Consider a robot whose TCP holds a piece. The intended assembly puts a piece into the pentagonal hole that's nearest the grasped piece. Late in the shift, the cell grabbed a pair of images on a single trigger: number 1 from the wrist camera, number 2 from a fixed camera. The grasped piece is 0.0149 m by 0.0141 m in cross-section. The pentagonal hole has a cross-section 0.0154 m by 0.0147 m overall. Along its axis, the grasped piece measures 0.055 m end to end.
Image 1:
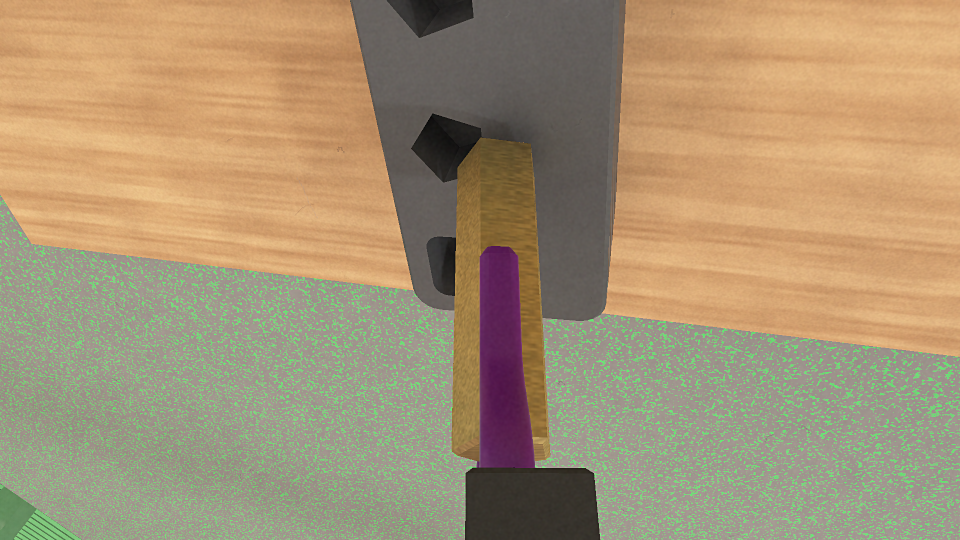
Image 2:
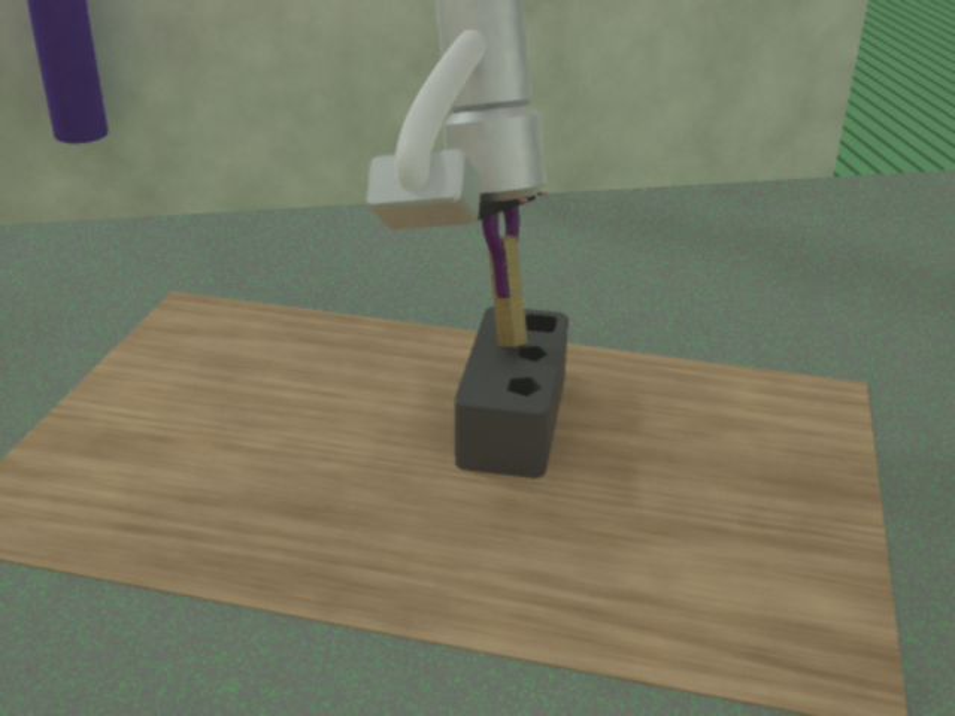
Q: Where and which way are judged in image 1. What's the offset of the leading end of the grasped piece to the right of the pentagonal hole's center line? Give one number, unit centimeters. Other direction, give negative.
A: 0.93
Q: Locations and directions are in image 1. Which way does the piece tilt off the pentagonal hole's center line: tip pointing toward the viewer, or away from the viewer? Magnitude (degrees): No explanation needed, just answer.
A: 13° toward
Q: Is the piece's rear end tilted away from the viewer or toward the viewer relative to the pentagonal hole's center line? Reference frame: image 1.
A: Away
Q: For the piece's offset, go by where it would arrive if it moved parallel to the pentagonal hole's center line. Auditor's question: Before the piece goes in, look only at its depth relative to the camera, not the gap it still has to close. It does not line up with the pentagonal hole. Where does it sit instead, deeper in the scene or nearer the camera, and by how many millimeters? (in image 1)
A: Nearer the camera, 4.2 mm
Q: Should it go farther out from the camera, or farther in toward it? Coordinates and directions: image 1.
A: Farther out from the camera, 4.2 mm.
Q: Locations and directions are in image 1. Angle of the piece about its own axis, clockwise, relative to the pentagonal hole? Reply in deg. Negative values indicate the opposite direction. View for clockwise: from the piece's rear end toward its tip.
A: -1
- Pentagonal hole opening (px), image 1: [450, 149]
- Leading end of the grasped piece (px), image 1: [498, 160]
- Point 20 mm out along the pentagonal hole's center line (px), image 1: [422, 209]
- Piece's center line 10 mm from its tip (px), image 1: [499, 203]
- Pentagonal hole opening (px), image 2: [532, 353]
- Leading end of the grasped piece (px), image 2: [512, 345]
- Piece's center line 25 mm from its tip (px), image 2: [507, 296]
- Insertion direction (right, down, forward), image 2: [-0.01, 0.85, 0.53]
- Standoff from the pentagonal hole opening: 0.33 cm
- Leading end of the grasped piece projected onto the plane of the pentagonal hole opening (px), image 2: [512, 350]
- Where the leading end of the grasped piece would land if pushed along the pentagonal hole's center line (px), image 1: [501, 151]
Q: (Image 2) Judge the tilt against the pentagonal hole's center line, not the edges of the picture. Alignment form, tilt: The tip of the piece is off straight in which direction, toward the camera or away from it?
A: The tip is off straight by 19° toward the camera.
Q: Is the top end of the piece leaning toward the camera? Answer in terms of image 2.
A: No
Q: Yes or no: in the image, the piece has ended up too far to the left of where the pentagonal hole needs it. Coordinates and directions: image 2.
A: Yes
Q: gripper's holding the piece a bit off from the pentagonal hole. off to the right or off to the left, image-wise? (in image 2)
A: to the left
